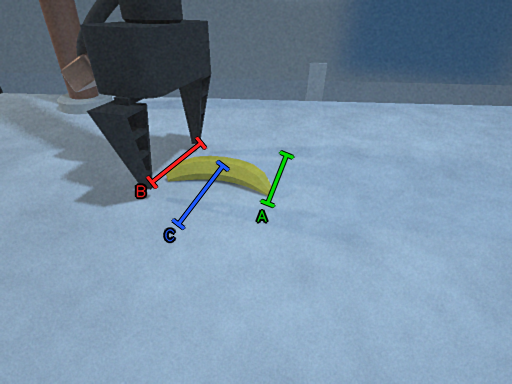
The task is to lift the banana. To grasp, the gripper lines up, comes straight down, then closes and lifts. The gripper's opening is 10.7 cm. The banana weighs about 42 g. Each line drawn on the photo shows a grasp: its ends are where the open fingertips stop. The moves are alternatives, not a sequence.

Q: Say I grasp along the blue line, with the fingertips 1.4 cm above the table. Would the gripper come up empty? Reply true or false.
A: true

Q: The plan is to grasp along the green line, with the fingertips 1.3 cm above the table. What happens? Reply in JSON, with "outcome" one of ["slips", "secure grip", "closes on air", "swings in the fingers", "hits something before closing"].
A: {"outcome": "closes on air"}

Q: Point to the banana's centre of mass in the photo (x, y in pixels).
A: [222, 171]
